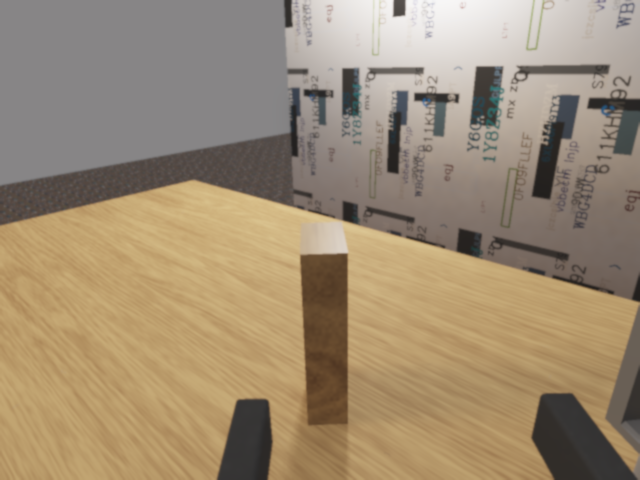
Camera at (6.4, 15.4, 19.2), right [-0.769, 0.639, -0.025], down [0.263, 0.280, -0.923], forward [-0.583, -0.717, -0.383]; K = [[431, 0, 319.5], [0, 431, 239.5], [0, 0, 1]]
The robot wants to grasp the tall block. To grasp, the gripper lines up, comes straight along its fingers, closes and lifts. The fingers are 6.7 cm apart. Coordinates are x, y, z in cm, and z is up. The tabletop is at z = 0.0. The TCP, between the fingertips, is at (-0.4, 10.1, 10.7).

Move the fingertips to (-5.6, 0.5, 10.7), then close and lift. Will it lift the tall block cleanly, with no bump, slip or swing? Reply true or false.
true

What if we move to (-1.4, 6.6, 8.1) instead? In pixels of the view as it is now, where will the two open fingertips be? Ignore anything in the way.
(244, 404) and (436, 401)

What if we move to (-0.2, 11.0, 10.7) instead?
(285, 445) and (566, 440)

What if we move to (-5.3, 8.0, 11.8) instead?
(352, 289) and (545, 285)

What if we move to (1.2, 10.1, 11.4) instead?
(211, 435) and (505, 430)
